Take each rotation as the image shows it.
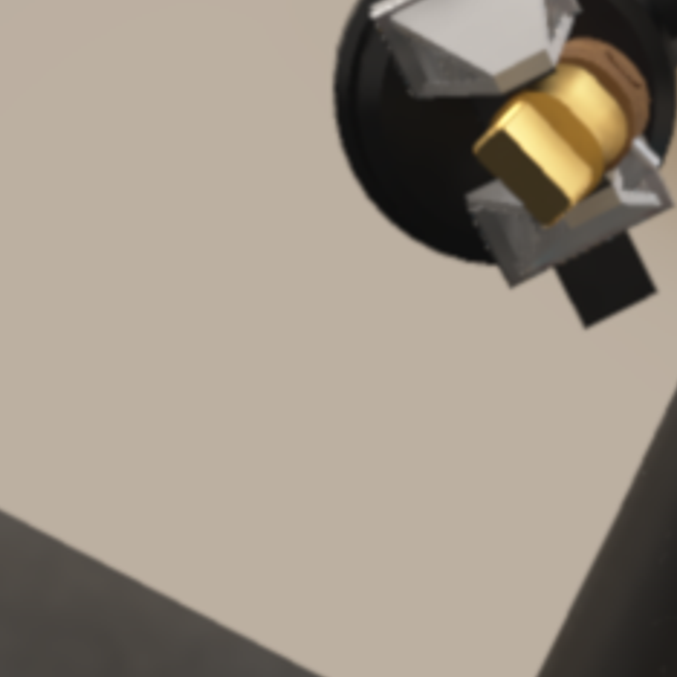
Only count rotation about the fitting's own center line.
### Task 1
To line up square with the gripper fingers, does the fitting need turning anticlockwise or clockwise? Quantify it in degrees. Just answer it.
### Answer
17 degrees clockwise

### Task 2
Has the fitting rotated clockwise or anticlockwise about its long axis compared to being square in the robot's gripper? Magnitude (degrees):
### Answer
17 degrees anticlockwise
